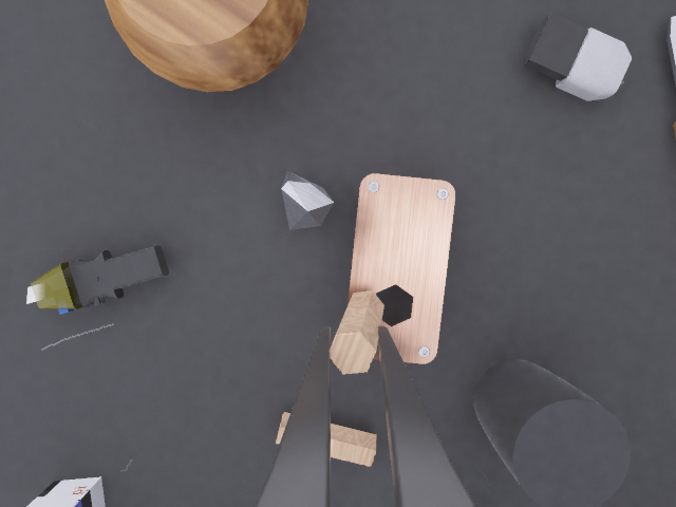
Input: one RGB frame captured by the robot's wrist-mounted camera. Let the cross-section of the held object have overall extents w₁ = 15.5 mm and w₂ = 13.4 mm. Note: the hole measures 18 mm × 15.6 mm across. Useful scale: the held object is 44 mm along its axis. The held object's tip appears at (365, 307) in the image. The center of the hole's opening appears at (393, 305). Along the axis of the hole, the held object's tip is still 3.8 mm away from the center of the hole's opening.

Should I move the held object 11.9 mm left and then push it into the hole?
No. That move goes the wrong way. Tilt the held object's rear end 9.4 degrees right and 8.0 degrees toward the top of the picture, pivoting on its tip. Turn it 15.3 degrees counterclockwise, as seen from its rear end. Shift the held object 11.9 mm right. Then slide it straight in.
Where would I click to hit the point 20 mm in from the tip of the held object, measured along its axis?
(360, 325)
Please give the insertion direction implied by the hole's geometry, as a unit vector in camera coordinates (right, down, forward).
[0.00, -0.07, 1.00]
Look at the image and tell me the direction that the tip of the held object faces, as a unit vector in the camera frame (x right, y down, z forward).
[0.16, -0.21, 0.96]
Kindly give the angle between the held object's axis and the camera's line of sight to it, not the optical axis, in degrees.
19.9
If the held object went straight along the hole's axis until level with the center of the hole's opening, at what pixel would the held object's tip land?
(364, 305)
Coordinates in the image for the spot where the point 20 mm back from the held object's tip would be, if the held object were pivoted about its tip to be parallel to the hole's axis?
(369, 317)
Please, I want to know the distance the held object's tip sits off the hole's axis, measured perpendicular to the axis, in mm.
11.9
